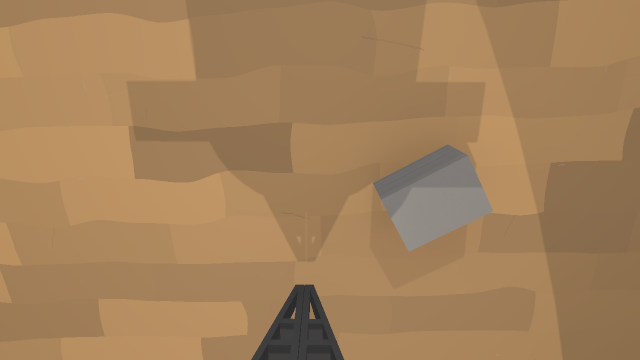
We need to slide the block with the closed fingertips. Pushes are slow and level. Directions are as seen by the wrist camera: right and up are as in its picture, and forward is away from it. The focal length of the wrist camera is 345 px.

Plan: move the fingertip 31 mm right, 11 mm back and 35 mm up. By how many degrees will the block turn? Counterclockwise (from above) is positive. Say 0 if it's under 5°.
-15

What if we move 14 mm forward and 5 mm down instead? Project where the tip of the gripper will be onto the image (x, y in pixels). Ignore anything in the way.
[306, 292]

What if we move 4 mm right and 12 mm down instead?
[316, 320]

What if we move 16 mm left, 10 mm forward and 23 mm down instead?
[267, 337]
